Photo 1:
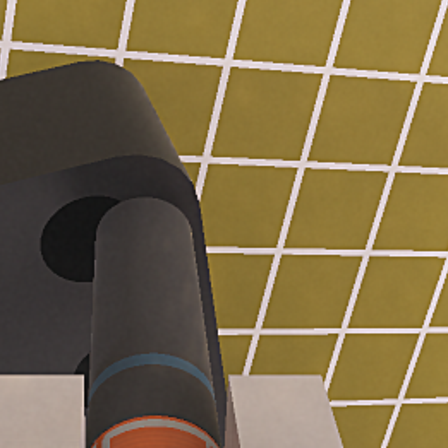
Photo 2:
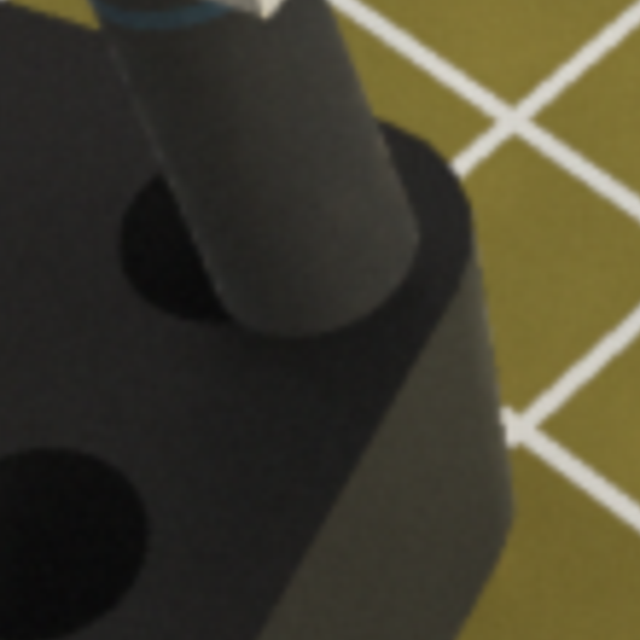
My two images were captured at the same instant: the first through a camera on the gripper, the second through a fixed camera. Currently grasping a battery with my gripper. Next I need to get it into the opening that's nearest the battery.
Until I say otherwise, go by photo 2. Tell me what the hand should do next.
Swing the battery's tail end 8.1° right and 8.2° toward the camera, pivoting on its leading end. Move the battery 5.7 mm left and 5.2 mm away from the camera. Then push it straight in.
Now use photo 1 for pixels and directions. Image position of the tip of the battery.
[143, 236]
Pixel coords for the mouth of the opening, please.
[91, 239]
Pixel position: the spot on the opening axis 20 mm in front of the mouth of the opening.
[117, 338]
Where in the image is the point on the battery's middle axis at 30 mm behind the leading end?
[151, 403]
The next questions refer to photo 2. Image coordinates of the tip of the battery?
[318, 261]
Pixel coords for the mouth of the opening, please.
[227, 233]
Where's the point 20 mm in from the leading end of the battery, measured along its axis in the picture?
[234, 58]
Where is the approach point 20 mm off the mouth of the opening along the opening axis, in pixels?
[186, 50]
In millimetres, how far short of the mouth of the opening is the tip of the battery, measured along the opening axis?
1.4 mm
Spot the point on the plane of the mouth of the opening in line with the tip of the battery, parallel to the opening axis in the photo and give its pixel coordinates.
[321, 273]
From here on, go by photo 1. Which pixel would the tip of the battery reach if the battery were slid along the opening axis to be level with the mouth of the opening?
[141, 230]
